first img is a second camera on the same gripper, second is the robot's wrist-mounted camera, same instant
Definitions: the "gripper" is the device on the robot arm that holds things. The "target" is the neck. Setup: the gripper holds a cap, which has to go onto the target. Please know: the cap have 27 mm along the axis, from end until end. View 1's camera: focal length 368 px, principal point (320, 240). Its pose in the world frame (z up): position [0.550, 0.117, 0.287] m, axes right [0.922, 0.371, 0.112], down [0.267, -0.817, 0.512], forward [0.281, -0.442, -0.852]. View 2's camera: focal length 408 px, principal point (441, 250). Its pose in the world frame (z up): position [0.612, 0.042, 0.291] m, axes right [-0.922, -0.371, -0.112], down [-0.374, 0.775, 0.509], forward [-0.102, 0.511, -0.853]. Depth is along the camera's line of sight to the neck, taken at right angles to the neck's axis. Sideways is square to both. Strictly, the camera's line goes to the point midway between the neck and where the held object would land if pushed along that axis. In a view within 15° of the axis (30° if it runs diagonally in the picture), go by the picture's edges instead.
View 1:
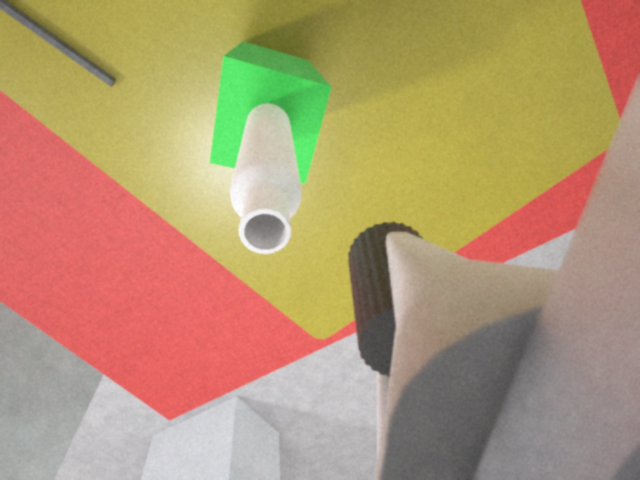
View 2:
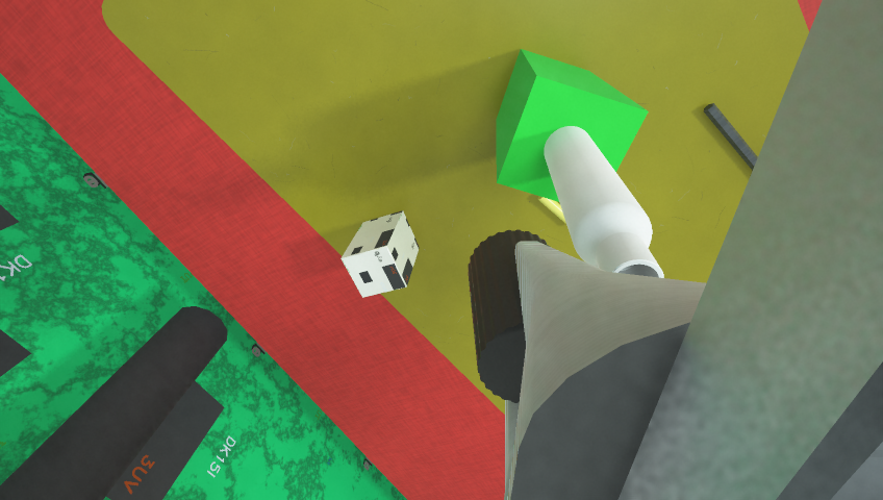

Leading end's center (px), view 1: (386, 256)
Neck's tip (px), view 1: (265, 232)
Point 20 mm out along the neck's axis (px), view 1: (263, 287)
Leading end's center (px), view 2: (511, 267)
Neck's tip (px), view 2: (635, 282)
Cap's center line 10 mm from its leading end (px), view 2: (519, 297)
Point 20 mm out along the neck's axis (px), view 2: (668, 348)
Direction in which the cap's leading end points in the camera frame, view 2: [0.00, -0.51, 0.86]
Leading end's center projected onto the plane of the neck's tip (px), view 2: (510, 255)
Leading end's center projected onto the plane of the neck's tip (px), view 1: (381, 244)
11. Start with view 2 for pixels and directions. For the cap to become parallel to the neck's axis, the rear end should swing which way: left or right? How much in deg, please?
Left, 6°
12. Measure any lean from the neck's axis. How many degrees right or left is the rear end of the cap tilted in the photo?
6° right.
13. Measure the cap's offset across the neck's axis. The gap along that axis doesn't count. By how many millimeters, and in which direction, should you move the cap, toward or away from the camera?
15.1 mm away from the camera
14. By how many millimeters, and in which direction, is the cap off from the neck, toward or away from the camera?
15.1 mm toward the camera
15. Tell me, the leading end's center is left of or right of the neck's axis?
Left
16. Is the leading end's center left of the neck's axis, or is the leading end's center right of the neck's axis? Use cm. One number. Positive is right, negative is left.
-2.33
